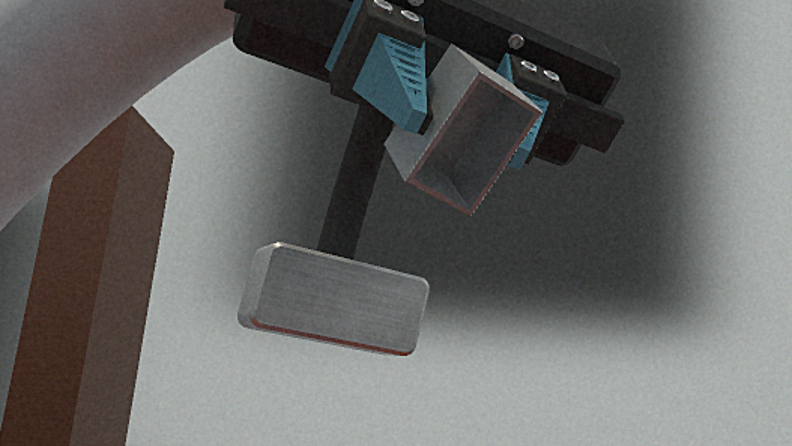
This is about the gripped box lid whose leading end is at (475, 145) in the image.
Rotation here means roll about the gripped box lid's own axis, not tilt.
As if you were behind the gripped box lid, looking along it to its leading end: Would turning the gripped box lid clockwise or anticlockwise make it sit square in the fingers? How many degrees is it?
clockwise, 11°
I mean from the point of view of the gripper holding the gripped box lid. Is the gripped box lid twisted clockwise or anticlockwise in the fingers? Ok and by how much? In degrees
anticlockwise, 11°
